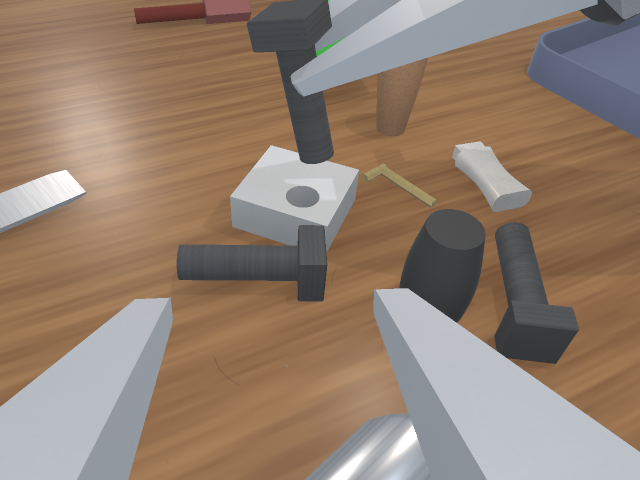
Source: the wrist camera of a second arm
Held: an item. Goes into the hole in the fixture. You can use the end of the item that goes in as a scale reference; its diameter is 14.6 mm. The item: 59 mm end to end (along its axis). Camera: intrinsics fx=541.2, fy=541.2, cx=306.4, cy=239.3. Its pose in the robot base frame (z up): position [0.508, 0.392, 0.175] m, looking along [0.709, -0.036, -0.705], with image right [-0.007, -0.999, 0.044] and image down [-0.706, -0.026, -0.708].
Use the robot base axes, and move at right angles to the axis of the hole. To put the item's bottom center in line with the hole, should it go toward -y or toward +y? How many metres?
+y, 0.005 m
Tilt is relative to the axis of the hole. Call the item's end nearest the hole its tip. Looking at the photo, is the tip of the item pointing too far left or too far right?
It's pointing too far right.
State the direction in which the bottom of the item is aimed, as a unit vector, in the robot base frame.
[-0.12, -0.23, -0.97]
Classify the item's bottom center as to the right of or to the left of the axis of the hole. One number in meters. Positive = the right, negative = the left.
0.005
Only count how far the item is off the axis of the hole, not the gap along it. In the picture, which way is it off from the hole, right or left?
right
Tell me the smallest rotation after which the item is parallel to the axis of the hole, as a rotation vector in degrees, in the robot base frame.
[13, -7, 0]
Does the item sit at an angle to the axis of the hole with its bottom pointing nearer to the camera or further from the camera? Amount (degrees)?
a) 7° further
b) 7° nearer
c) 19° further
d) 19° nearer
b
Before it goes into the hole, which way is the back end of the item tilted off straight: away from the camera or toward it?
The back end is tilted 7° away from the camera.
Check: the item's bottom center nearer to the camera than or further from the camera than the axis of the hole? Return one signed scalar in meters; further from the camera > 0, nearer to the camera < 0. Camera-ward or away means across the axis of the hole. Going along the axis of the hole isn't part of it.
0.001
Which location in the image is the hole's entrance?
(302, 196)
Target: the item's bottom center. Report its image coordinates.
(316, 155)
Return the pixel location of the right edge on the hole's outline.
(319, 197)
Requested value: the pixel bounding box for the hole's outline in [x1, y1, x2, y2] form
[285, 185, 319, 207]
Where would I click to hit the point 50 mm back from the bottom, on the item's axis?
(292, 34)
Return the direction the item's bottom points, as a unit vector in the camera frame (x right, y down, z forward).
[0.19, 0.78, 0.60]
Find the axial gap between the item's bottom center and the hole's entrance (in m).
0.022 m
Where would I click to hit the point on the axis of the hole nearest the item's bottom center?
(304, 155)
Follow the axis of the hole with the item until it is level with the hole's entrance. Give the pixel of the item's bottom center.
(313, 195)
